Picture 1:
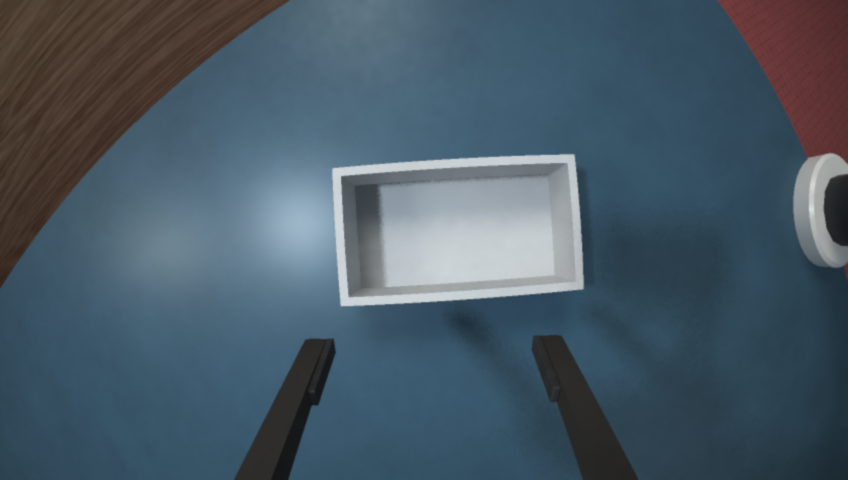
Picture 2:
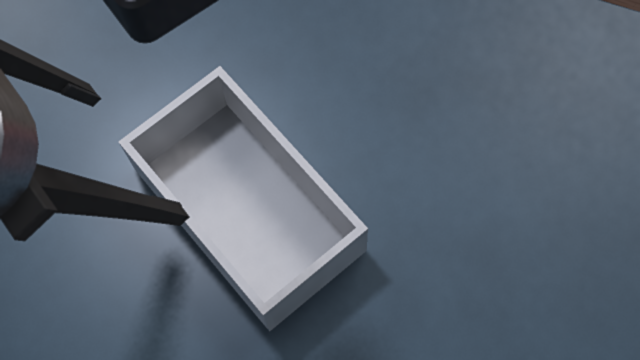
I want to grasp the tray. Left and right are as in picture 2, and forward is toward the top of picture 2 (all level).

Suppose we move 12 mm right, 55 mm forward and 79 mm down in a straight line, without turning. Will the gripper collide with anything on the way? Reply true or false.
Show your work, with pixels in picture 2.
Path of the gripper's tip: [135, 153] to [197, 112]
Height above the table: 107 mm to 28 mm
Nothing is in the way.
Answer: false
